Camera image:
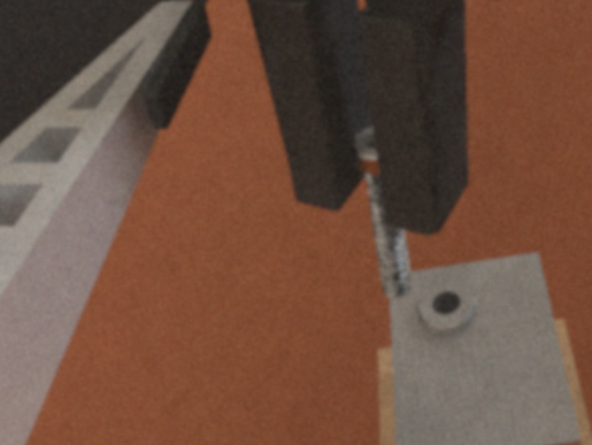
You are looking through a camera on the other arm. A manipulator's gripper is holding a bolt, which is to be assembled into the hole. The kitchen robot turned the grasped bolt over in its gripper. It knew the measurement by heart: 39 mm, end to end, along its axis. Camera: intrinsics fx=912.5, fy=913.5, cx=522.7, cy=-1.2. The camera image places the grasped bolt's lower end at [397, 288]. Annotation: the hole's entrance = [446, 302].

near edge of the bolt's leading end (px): [398, 299]
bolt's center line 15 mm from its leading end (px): [390, 234]
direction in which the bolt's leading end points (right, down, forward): [0.02, 0.85, 0.52]
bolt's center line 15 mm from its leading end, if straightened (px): [388, 234]
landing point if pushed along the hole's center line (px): [405, 334]
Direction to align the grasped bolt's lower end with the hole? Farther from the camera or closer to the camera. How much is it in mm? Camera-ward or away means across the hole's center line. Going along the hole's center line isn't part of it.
farther, 6 mm
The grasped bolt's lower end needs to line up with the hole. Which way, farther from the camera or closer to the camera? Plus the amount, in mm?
farther, 6 mm
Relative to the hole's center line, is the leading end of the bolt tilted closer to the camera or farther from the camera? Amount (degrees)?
farther, 1°
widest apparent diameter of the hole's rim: 29 px
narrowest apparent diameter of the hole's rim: 23 px
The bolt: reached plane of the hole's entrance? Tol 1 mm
no
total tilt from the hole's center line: 2°
